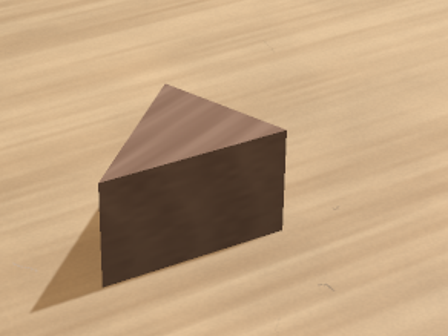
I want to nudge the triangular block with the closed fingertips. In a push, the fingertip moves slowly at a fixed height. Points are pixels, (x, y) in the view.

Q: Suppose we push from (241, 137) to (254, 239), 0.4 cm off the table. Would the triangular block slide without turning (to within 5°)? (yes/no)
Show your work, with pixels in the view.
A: In the view, it goes mostly down.
The center of mass is at (184, 181). Projected to the push's height, it's at (184, 214).
The push's line passes right of the center of mass.
Pushing down, right of the center of mass, turns it clockwise.
Answer: no
